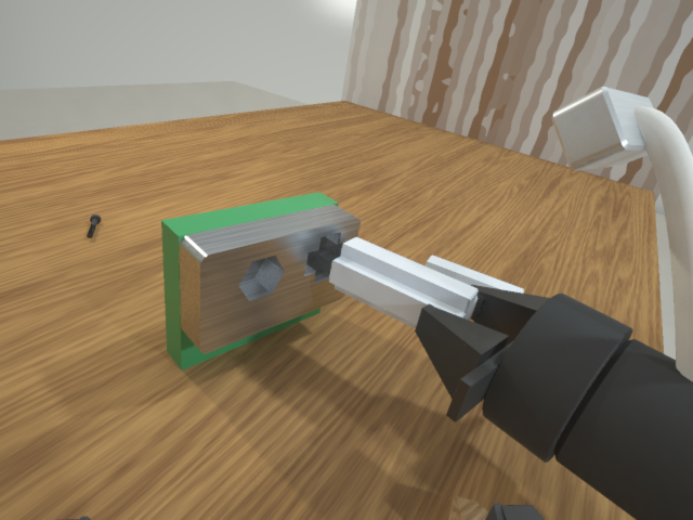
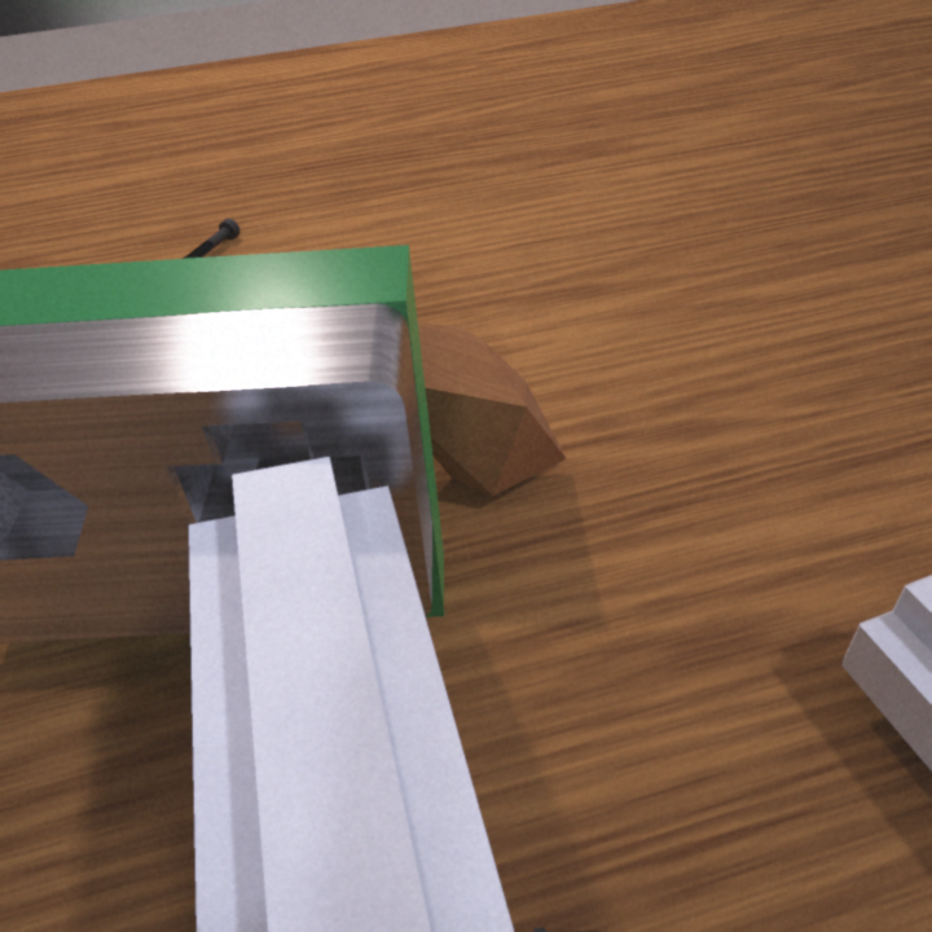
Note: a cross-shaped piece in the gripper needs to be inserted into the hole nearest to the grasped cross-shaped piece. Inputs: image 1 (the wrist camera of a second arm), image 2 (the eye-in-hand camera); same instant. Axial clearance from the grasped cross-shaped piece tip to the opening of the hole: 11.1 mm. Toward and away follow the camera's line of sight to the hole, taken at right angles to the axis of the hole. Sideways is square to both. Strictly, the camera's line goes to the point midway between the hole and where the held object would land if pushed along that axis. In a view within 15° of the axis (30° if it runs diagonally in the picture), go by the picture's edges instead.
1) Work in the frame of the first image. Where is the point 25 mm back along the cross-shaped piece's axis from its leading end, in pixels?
[374, 276]
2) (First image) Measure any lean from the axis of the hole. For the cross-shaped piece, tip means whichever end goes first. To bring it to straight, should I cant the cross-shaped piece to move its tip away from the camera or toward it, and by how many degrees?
Tip away from the camera, 10°
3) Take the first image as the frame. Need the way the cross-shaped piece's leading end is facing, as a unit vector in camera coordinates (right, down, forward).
[-0.83, -0.38, 0.41]
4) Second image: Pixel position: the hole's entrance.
[275, 495]
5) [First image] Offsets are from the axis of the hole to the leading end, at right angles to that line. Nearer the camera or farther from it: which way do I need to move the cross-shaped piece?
Nearer the camera.
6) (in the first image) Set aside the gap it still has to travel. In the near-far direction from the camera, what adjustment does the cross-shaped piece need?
Move it nearer the camera.
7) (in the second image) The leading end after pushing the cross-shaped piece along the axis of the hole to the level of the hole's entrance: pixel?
[304, 491]
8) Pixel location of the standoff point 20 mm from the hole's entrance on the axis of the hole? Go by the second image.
[259, 574]
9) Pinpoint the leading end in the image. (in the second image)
[297, 532]
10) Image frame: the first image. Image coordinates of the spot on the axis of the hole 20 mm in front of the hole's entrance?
[346, 271]
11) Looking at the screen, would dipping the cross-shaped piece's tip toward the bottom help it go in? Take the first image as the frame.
No
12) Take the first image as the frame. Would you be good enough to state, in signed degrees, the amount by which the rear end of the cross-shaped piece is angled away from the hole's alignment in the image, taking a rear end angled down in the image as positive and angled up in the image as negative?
-9°
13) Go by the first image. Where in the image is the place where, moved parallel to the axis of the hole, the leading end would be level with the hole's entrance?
[333, 255]
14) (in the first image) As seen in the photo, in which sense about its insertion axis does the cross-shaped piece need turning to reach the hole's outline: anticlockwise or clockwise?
anticlockwise
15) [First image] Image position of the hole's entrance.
[327, 258]
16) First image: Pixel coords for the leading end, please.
[344, 262]
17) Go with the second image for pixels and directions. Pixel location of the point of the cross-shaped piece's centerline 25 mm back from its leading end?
[313, 638]
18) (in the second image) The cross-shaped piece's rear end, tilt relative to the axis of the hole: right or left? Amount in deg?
Right, 12°
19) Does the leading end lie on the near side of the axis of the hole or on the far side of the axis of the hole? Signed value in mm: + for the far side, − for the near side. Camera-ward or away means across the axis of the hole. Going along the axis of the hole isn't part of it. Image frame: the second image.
-2.7
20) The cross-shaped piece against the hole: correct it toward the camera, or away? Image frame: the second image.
away
